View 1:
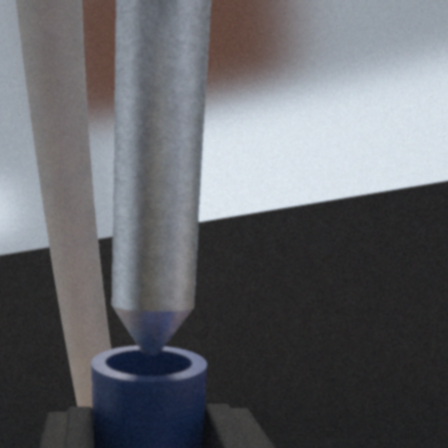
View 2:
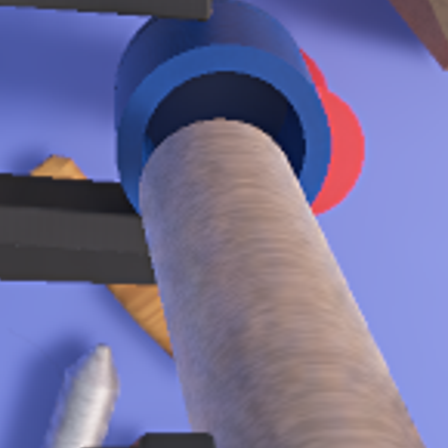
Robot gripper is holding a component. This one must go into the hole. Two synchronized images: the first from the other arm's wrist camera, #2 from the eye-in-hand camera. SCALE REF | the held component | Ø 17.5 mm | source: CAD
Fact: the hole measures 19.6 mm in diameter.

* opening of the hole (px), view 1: [148, 361]
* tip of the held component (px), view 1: [150, 353]
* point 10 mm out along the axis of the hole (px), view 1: [149, 318]
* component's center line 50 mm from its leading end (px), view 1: [159, 103]
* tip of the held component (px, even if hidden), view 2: [204, 159]
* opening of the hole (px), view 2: [224, 150]
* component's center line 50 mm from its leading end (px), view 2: [275, 362]
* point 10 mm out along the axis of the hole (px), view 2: [230, 179]
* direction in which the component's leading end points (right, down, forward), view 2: [-0.14, -0.46, 0.88]
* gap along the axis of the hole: 2.8 mm
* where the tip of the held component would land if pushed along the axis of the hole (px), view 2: [203, 151]
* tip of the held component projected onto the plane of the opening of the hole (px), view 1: [150, 365]
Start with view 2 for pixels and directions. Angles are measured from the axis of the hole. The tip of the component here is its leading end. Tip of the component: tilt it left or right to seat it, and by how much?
Right by 4°
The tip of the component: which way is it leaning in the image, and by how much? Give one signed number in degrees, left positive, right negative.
4°
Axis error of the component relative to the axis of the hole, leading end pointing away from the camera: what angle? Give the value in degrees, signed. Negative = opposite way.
-2
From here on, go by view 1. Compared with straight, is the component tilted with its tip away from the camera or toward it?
It's tilted with its tip toward the camera.
